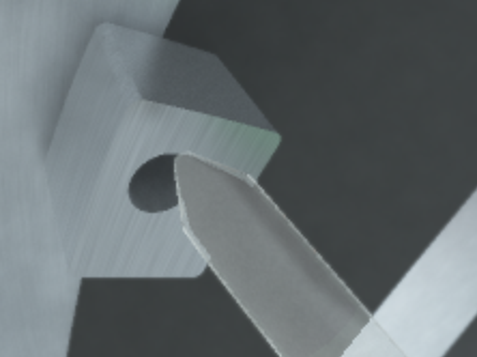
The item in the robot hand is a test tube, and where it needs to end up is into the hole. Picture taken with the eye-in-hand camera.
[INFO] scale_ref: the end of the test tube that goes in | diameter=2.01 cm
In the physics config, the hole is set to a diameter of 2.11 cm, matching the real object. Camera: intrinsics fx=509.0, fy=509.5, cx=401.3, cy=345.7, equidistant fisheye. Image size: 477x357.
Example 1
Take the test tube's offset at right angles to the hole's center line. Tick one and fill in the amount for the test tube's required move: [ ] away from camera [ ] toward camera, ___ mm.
Away from camera, 16 mm
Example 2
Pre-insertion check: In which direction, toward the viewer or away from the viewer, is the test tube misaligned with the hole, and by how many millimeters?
Toward the viewer, 16 mm
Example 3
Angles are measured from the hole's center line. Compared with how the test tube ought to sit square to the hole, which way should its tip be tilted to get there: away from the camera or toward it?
Away from the camera
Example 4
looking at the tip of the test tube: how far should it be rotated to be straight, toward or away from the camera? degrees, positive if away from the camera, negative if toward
+10°
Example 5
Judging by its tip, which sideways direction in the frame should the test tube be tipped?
Right
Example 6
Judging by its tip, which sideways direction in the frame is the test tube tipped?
Left
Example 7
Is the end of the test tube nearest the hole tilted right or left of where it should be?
left
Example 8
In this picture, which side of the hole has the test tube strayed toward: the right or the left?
It has strayed toward the right.
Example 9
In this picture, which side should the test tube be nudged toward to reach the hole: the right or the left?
It should be nudged toward the left.
